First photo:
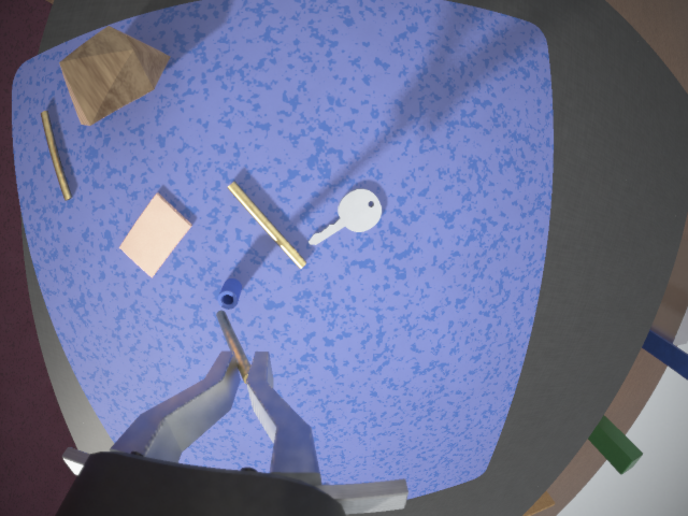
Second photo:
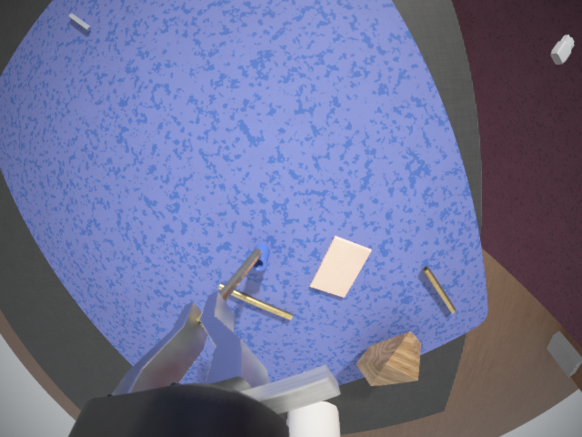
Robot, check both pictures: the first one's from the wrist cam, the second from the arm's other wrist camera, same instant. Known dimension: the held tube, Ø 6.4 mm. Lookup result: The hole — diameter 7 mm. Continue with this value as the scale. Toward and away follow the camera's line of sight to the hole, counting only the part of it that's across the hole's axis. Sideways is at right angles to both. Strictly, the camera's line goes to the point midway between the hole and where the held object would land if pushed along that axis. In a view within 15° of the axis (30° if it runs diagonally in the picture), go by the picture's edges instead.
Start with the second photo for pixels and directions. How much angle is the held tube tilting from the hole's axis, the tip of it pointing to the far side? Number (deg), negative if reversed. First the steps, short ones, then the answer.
Tip at (258,252)
50 mm back along its center line: (219,300)
If it were straight, that would be at (244,295)
The difference has a component of 16.5 px to the far side
At about 1.37 px/mm, that's 16.5 / 1.37 = 12.0 mm
Its rear end leans asin(12.0 / 50) = 14° that way, so its tip points to the near side
So: -14
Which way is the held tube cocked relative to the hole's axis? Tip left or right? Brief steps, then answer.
Tip at (258,252)
50 mm back along its center line: (219,300)
If it were straight, that would be at (244,295)
The difference has a component of 23.5 px left
At about 1.81 px/mm, that's 23.5 / 1.81 = 13.0 mm
Its rear end leans asin(13.0 / 50) = 15° that way, so its tip points right
So: Right
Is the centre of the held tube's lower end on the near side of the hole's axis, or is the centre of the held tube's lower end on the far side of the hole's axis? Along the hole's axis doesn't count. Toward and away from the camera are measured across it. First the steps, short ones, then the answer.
The second photo: tip at (258,252), hole at (257,264)
The first photo: tip at (221,314), hole at (227,300)
Let g be the gap along the axis, d the offset away from the second photo's camera, and s the offset to the right in the second photo
s ≈ -2.4 mm
In the second photo it looks -8.2 mm out along the axis: 0.53 g + 0.85 d + 0.01 s = -8.2
In the first photo it looks 10.0 mm out along the axis: 0.46 g - 0.85 d - 0.24 s = 10.0
Solving: g = 1.3 mm, d = -10.4 mm
So: Near side
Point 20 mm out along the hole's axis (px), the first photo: (221,315)
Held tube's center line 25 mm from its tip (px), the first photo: (229,333)
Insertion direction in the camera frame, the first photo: [-0.17, -0.31, 0.94]
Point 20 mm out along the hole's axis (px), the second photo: (253,279)
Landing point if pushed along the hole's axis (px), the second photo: (258,251)
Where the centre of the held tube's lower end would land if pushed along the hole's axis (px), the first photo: (221,314)
